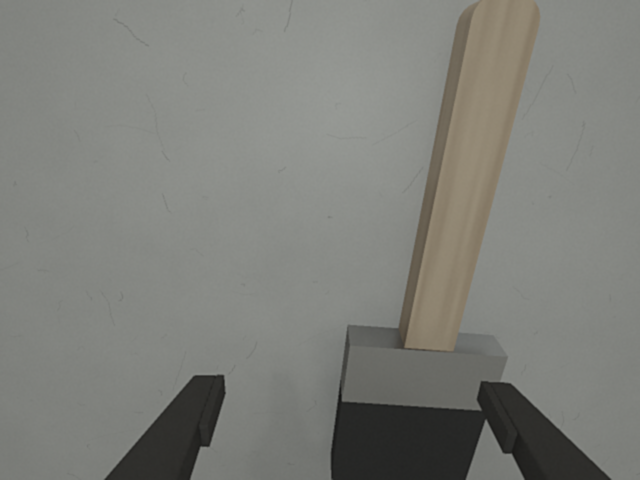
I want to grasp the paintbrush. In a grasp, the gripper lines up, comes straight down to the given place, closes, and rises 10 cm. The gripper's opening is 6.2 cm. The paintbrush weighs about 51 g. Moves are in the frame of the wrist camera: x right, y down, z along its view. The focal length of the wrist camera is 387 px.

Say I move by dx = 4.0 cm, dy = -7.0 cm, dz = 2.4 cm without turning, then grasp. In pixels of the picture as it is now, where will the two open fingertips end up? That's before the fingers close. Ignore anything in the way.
(376, 125) and (578, 131)

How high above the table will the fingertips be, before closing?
0.4 cm

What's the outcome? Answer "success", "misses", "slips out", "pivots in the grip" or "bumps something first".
success

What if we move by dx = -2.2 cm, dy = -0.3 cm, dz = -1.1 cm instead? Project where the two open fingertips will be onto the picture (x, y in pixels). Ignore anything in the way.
(111, 389) and (397, 396)

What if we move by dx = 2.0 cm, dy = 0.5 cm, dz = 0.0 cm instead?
(309, 403) and (561, 409)

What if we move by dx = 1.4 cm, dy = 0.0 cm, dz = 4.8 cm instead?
(295, 335) and (463, 339)

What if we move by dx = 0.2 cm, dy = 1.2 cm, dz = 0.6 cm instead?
(239, 420) and (477, 425)
